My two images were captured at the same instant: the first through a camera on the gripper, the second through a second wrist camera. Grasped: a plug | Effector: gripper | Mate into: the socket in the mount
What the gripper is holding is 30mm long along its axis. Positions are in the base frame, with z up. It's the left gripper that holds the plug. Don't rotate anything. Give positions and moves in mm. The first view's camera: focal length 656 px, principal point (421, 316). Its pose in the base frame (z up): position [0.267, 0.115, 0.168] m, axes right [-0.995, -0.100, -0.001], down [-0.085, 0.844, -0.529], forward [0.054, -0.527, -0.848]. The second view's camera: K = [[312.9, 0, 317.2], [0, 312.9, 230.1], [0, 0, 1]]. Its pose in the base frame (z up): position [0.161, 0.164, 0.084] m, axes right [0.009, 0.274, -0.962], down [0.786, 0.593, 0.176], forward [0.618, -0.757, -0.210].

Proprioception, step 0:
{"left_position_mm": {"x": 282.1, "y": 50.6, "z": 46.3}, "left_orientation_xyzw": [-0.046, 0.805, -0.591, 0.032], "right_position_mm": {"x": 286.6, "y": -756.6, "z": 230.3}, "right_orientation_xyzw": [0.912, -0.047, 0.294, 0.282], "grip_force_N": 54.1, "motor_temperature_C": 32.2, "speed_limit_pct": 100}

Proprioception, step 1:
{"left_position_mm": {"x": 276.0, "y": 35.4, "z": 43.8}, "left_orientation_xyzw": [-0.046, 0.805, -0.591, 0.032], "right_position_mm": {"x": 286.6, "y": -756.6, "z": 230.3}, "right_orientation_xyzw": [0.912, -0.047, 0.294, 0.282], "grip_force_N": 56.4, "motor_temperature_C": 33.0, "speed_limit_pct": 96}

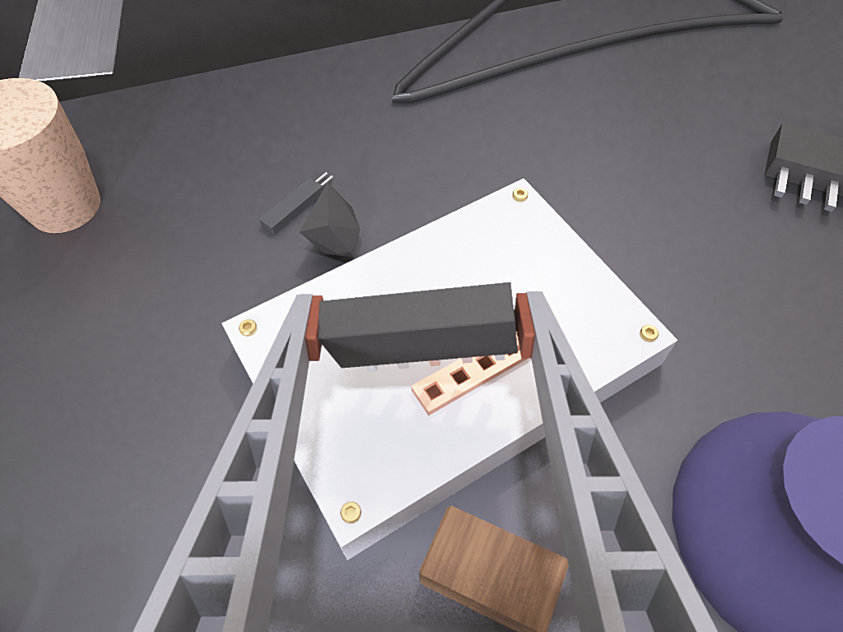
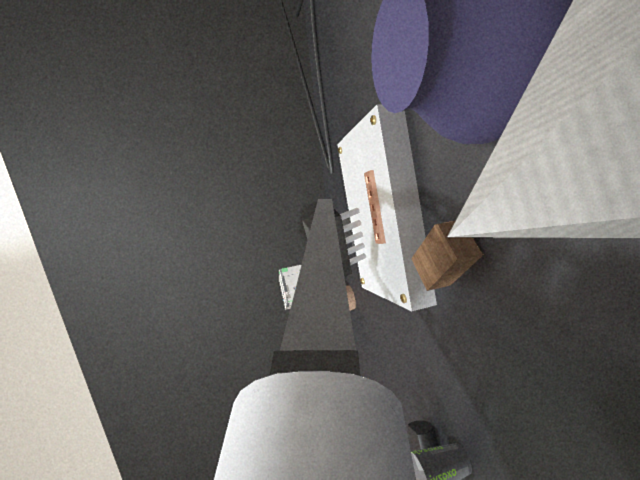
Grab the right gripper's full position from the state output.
{"x": 286.6, "y": -756.6, "z": 230.3}
